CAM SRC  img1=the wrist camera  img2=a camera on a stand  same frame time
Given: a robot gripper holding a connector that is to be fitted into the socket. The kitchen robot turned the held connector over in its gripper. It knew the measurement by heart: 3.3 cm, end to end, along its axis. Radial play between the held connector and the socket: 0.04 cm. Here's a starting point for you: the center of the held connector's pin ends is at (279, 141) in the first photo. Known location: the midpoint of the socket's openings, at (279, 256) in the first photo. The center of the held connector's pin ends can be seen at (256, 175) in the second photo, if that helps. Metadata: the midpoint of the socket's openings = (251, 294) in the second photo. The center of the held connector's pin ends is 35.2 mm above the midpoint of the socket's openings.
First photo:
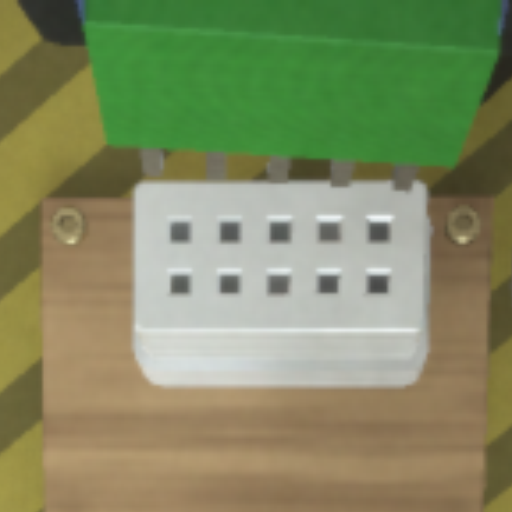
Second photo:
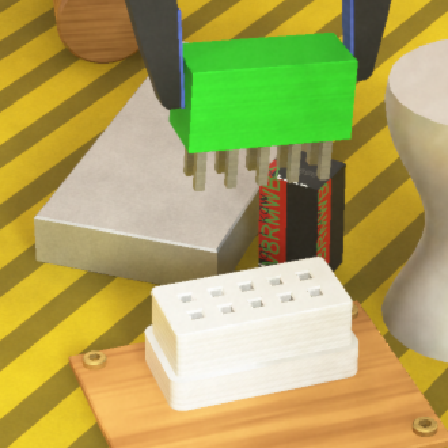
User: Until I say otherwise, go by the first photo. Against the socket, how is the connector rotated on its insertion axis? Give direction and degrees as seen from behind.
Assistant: Clockwise 2°

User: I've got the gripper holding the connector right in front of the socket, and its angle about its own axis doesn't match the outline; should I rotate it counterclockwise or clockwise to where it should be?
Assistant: Rotate it 2° counterclockwise.

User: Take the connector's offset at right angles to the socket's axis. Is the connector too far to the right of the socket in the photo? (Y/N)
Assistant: Y

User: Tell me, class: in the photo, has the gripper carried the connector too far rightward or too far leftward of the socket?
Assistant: It has carried it too far rightward.

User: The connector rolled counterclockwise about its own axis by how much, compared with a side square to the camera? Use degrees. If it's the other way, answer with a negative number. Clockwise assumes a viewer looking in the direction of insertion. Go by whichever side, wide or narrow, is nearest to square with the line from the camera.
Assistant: 3

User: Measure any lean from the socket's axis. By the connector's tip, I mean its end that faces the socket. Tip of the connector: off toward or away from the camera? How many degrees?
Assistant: Toward, 2°

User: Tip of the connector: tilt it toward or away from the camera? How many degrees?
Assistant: Away, 2°

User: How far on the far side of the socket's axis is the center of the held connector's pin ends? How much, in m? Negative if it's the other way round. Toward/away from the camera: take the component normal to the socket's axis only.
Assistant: -0.0005

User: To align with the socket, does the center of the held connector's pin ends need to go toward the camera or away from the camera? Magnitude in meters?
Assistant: Away, 0.0005 m

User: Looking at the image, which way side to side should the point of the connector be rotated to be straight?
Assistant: Right

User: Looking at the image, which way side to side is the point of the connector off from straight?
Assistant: Left

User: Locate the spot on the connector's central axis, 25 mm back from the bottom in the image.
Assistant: (291, 6)

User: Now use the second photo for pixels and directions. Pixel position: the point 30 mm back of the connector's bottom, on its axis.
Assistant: (264, 64)

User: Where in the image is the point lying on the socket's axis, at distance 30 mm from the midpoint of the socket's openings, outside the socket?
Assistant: (252, 193)

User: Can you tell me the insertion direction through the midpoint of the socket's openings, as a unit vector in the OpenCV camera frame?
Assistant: [0.00, 0.84, 0.54]

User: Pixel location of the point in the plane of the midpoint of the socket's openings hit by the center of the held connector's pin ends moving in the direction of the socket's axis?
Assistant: (255, 294)

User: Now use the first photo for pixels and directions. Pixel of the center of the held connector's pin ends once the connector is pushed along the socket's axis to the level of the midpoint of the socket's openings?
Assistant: (284, 258)
